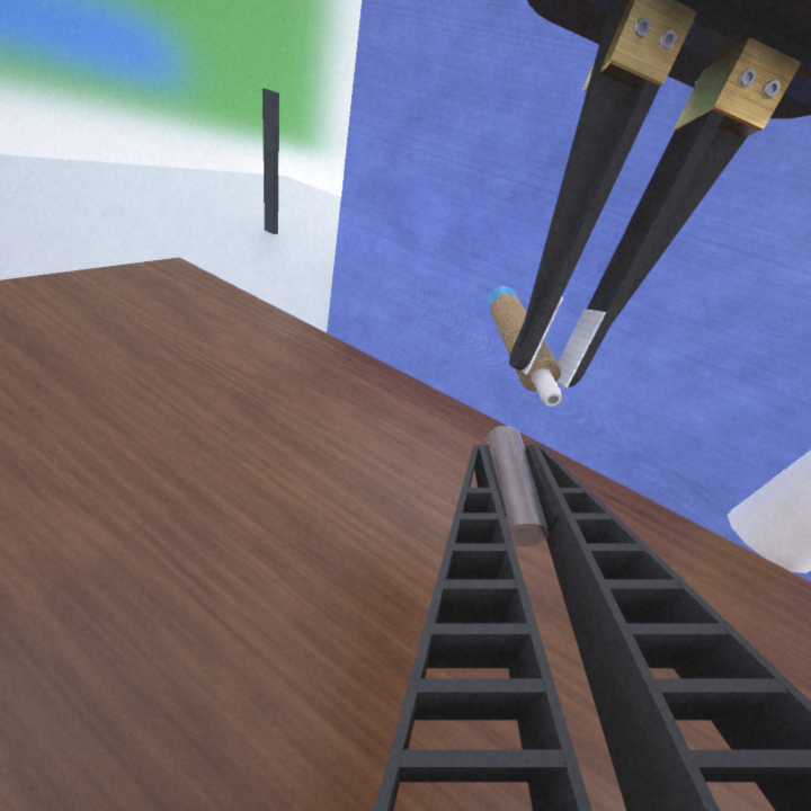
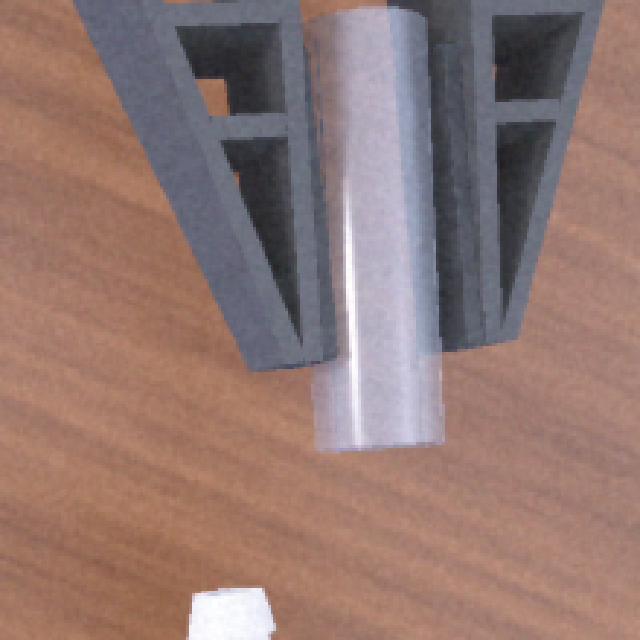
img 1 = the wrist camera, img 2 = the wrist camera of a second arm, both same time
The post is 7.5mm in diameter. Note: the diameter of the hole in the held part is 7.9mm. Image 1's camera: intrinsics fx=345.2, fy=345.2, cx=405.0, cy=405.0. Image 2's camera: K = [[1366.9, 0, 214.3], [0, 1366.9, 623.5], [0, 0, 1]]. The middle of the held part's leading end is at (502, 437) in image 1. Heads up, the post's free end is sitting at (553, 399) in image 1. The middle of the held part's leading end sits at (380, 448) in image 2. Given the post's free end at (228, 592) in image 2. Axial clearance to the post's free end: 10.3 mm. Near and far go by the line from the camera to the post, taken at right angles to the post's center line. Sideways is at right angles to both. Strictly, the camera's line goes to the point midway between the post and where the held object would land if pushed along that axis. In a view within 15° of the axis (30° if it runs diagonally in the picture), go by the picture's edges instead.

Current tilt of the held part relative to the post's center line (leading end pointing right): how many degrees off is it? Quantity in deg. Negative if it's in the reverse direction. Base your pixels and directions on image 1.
+2

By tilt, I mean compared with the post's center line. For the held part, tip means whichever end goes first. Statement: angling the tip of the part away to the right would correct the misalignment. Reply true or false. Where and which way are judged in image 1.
false
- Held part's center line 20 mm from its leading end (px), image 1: (513, 483)
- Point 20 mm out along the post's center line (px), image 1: (573, 439)
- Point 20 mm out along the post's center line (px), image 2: (203, 350)
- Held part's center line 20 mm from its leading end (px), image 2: (369, 226)
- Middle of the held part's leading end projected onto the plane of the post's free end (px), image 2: (389, 559)
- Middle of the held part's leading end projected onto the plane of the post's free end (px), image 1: (497, 418)
